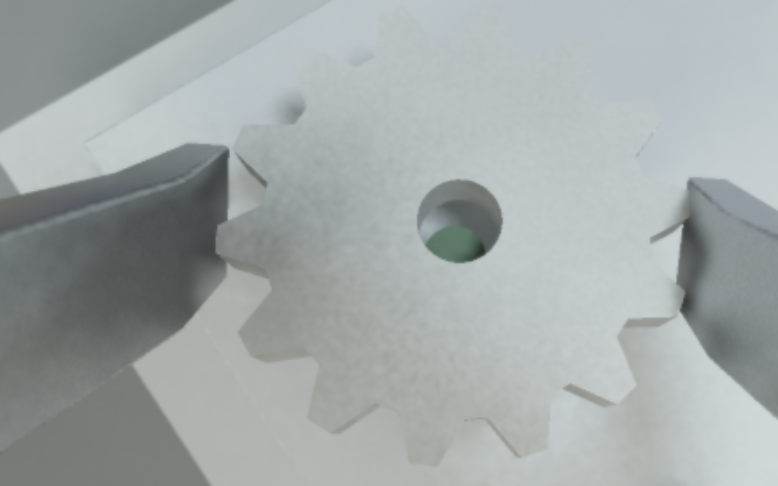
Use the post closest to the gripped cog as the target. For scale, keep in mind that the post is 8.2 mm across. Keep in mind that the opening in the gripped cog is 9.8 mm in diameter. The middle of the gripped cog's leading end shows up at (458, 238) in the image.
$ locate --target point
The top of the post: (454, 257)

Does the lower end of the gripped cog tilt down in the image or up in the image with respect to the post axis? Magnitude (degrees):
down, 5°
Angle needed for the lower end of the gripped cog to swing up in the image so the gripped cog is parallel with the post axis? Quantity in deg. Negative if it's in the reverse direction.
5
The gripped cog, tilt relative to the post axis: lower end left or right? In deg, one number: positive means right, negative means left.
4
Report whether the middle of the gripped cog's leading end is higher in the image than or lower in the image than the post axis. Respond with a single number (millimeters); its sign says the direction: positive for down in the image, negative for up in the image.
-2.2
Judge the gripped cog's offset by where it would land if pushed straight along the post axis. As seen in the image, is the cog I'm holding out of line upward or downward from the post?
upward
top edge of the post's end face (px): (454, 226)
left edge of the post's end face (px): (422, 257)
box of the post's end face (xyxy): [422, 226, 486, 289]
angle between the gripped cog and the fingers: 26°
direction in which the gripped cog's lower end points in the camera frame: [-0.10, 0.24, 0.97]
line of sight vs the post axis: 6°
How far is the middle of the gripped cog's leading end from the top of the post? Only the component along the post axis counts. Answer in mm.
Hard to tell when looking along the axis: about 0 to 11 mm. A side view would settle it.
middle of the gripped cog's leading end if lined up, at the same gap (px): (456, 255)
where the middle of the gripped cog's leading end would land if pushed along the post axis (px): (456, 240)
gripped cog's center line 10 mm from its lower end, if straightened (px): (465, 229)
